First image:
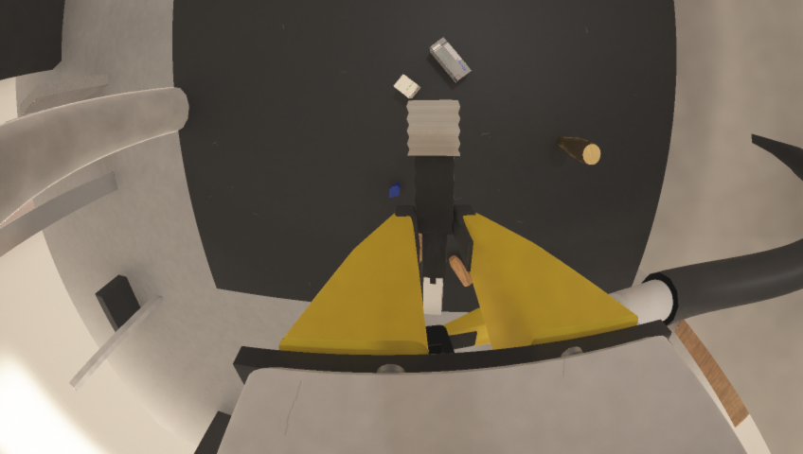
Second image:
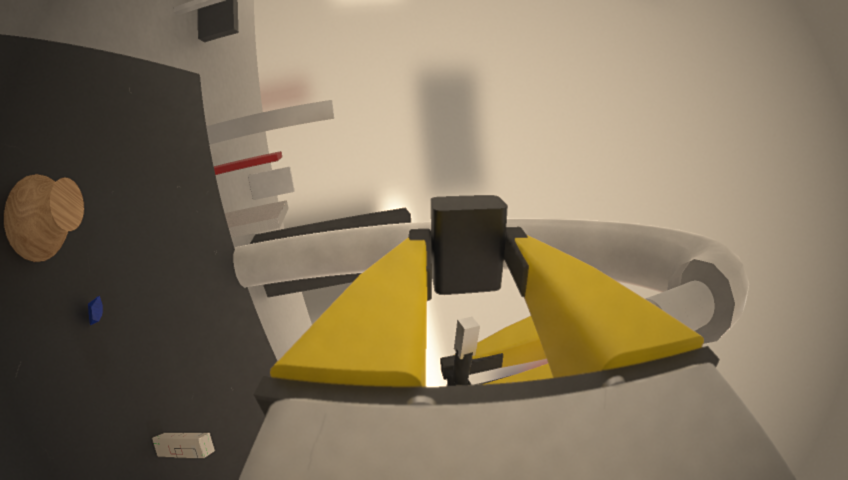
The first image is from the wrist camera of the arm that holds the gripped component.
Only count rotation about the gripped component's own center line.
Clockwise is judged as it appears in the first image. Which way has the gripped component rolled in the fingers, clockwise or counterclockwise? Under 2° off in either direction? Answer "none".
Clockwise

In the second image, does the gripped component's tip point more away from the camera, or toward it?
Toward

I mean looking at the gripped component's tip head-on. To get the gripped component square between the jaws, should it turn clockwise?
Yes

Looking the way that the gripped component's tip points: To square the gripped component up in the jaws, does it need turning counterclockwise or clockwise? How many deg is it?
Counterclockwise, 10.4°
